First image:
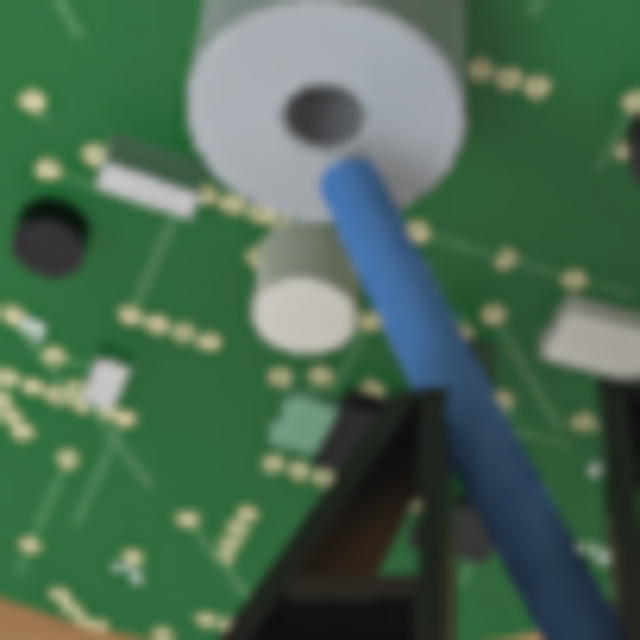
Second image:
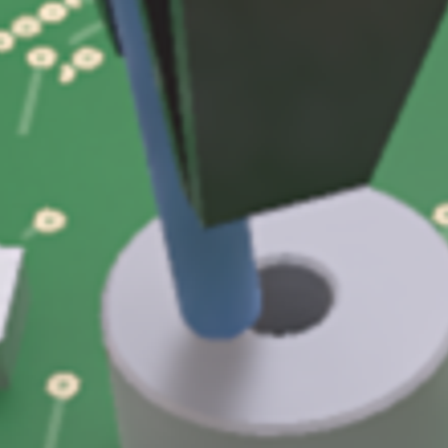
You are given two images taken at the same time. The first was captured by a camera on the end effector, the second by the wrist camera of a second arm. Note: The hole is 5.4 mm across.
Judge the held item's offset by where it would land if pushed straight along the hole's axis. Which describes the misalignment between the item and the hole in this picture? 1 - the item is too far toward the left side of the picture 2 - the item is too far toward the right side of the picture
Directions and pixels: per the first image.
2

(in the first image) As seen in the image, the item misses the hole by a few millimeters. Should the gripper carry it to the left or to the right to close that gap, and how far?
To the left, 1.9 mm

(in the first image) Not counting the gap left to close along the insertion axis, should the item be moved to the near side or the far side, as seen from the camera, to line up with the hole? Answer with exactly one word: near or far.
near

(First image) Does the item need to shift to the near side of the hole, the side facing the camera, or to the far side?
near

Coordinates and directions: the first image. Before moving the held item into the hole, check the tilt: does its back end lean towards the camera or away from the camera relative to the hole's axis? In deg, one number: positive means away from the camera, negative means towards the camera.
4

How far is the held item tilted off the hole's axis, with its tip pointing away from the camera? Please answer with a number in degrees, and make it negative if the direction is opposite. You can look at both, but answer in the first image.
-4

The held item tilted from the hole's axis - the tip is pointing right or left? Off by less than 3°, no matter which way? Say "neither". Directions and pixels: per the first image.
left

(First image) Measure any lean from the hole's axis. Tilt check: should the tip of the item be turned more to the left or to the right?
right
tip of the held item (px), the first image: (348, 180)
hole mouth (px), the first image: (325, 119)
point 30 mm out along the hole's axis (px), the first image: (299, 438)
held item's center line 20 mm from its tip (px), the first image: (455, 393)
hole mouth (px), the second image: (281, 294)
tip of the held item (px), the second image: (219, 302)
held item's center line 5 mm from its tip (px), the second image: (212, 261)
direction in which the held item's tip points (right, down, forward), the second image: [0.06, 0.32, 0.94]
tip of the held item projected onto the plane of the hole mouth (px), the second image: (222, 331)
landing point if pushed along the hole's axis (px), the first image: (349, 161)

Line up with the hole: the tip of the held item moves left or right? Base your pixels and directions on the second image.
right
